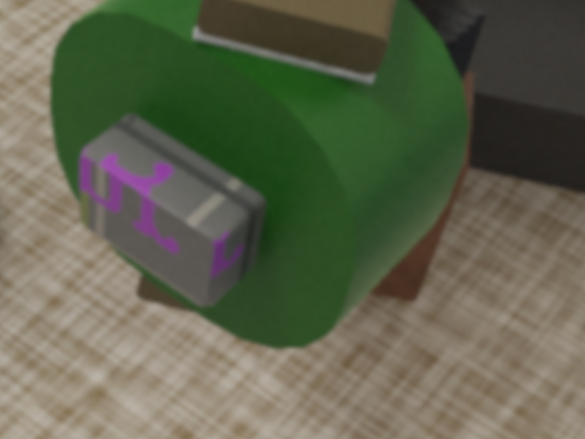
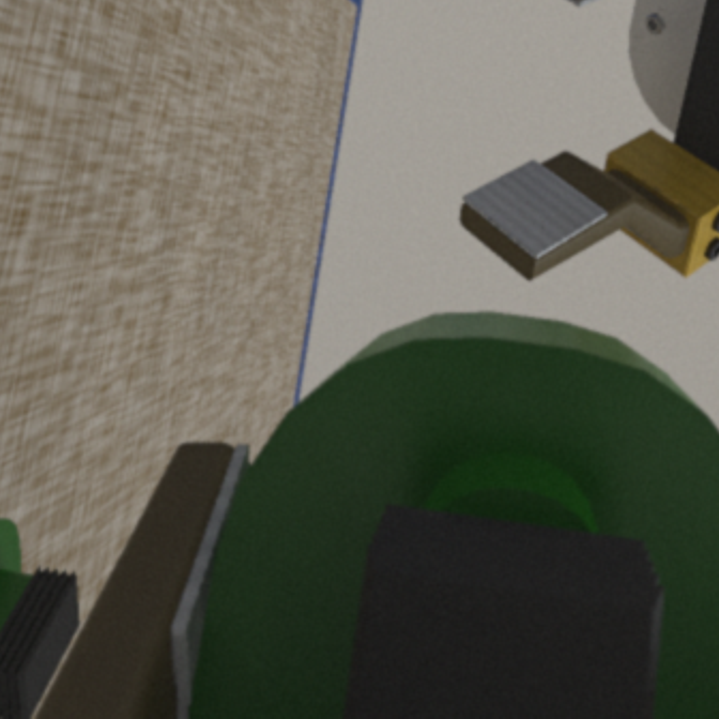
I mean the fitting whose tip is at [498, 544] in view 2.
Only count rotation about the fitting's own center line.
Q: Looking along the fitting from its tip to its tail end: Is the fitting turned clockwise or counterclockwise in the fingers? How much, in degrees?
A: 7 deg counterclockwise
